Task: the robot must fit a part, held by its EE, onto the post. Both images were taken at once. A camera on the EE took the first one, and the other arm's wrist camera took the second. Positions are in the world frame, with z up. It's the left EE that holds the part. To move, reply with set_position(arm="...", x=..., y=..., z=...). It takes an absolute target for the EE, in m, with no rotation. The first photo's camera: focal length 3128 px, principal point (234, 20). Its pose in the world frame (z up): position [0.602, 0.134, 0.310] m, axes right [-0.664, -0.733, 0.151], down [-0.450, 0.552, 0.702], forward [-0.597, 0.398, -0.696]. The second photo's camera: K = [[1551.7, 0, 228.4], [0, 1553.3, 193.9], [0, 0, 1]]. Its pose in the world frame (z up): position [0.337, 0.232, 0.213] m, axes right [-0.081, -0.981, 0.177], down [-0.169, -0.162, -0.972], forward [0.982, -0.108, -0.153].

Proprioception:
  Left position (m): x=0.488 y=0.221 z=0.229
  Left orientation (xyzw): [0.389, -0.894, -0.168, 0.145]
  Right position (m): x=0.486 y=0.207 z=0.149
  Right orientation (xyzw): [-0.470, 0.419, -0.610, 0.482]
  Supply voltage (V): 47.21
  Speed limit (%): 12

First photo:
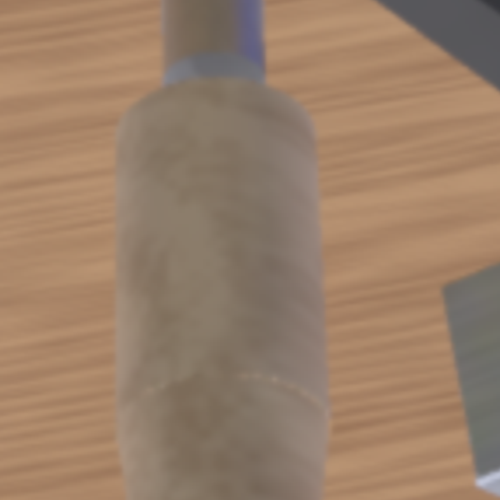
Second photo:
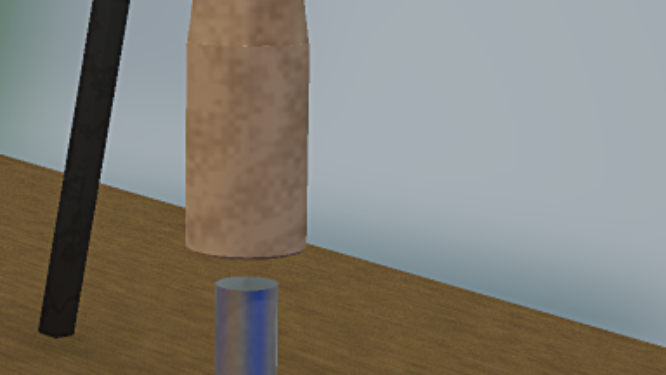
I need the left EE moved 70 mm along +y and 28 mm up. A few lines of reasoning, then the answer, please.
Now at x=0.488 y=0.221 z=0.229
Move by x=0.000 y=0.070 z=0.028
x: 0.488 + 0.000 = 0.488
y: 0.221 + 0.070 = 0.291
z: 0.229 + 0.028 = 0.257
Answer: set_position(arm="left", x=0.488, y=0.291, z=0.257)
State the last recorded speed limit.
12%
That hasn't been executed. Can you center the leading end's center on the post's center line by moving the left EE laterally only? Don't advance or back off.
set_position(arm="left", x=0.488, y=0.221, z=0.229)
